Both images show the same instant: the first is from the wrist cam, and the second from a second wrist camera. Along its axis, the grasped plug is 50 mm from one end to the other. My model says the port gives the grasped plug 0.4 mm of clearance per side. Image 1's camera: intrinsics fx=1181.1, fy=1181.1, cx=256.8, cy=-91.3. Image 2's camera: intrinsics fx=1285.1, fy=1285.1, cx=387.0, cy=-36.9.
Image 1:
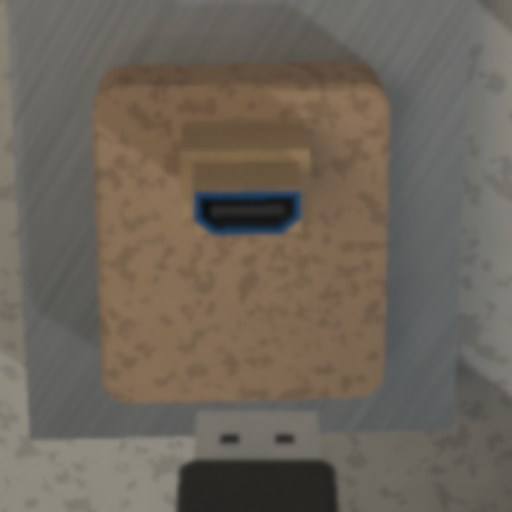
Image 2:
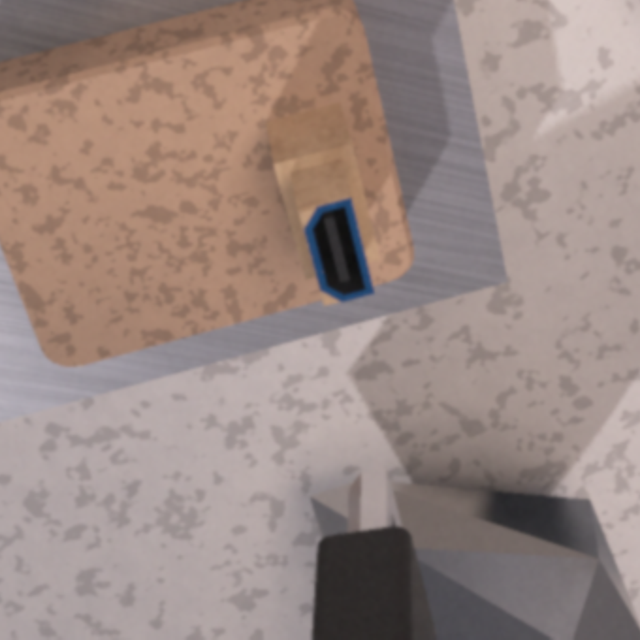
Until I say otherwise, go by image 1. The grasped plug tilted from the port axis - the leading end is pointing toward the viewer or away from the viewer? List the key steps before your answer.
If it were straight, the grasped plug would be seen about 37° from end-on
It's seen about 47° from end-on
Its tail end leans 47 - 37 = 10° away from the viewer, so its leading end points toward the viewer
=> toward
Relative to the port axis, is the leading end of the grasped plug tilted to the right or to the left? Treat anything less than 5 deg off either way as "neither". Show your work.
Leading end at [257, 423]
10 mm back along its center line: [257, 496]
If it were straight, that would be at [260, 483]
The difference has a component of 3.8 px to the left
At about 9.19 px/mm, that's 3.8 / 9.19 = 0.4 mm
Its tail end leans asin(0.4 / 10) = 2° that way, so its leading end points to the right
=> neither
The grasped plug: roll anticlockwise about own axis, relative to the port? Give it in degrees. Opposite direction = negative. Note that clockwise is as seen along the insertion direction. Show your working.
Across its leading end, its midline runs from [197, 423] to [317, 423]
Matched to the port, that would run from [197, 423] to [317, 423]
So it's rolled about 0°
=> 0
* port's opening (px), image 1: [247, 212]
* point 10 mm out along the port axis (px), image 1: [249, 245]
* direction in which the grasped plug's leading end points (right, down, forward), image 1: [0.00, -0.39, 0.92]
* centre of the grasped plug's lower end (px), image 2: [378, 517]
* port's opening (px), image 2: [337, 253]
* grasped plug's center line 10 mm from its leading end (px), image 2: [378, 596]
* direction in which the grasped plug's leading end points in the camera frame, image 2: [0.00, -0.39, 0.92]
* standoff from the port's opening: 47.1 mm
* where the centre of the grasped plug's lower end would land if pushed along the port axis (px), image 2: [322, 256]
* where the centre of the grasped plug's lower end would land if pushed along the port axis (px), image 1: [246, 225]
